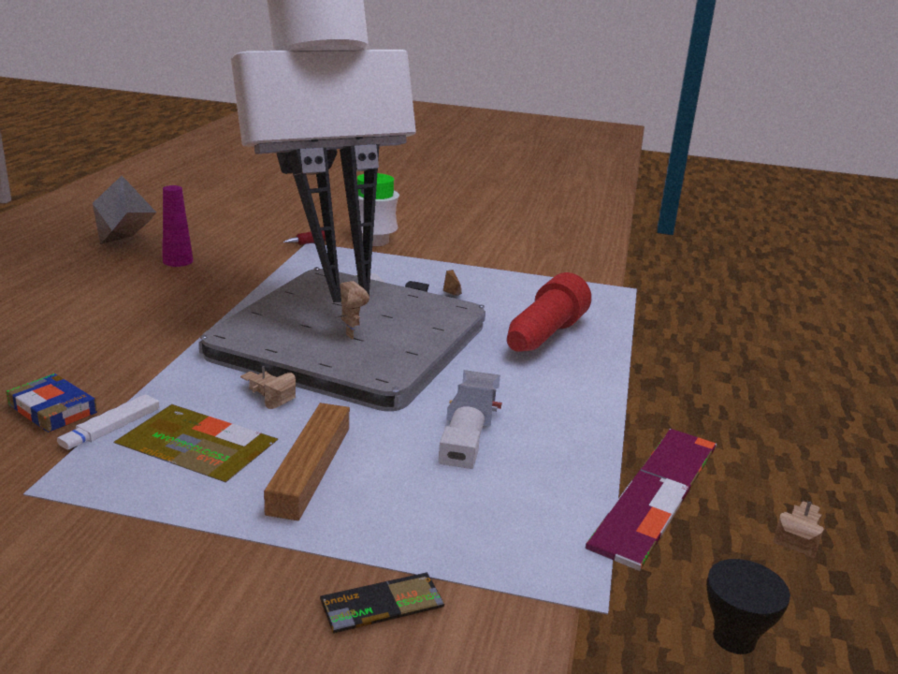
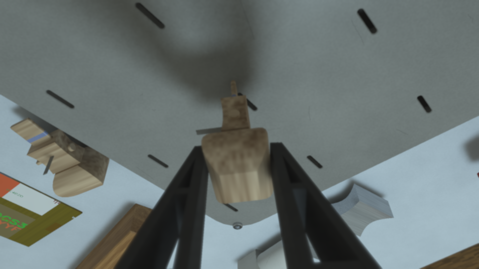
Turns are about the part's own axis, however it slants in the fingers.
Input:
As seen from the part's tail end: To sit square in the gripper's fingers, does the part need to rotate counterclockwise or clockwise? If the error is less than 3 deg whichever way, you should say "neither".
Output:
Clockwise
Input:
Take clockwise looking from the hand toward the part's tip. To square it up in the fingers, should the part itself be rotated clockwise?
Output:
Yes
